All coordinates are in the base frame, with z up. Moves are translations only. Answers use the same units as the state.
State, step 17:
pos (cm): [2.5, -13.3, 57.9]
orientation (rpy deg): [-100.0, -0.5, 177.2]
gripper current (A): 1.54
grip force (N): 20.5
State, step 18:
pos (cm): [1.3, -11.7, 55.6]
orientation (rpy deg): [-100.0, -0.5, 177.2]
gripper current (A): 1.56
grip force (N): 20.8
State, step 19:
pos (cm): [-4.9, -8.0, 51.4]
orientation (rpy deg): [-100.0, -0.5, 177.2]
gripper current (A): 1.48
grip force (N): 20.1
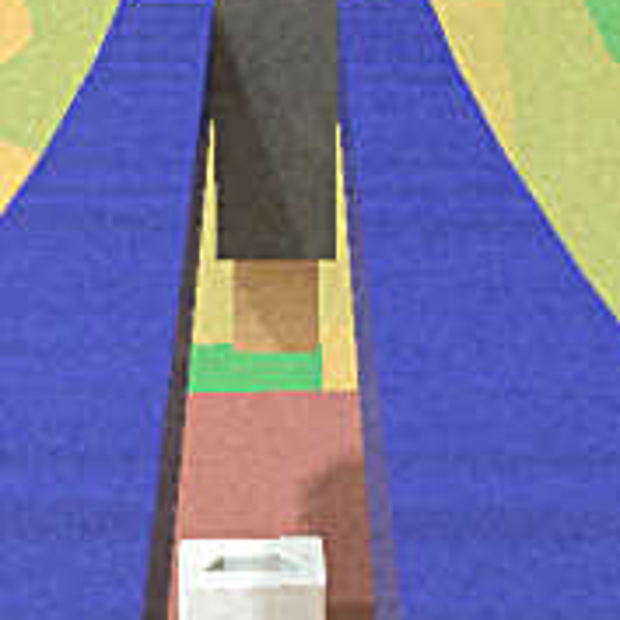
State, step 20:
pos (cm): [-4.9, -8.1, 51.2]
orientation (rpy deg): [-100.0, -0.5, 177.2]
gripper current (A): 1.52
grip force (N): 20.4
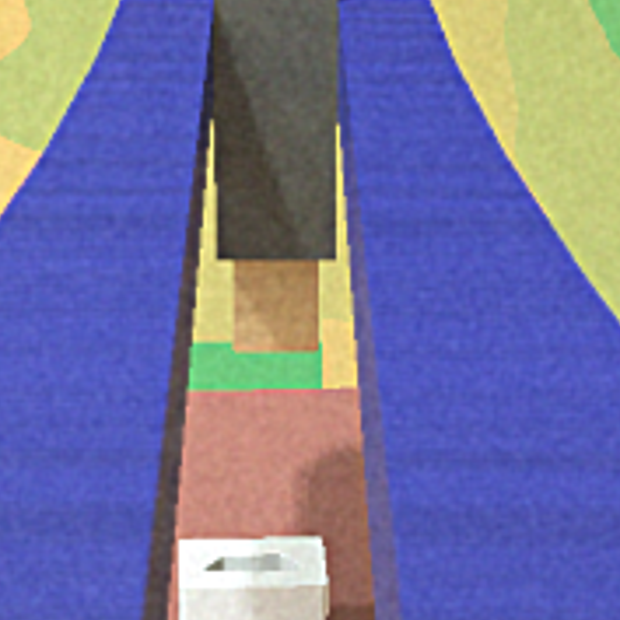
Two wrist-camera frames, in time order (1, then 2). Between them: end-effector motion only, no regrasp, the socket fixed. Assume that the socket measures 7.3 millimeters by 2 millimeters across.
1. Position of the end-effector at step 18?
[1.3, -11.7, 55.6]
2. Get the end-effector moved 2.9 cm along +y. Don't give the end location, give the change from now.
[0.0, 2.9, 0.0]
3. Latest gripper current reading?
1.52 A
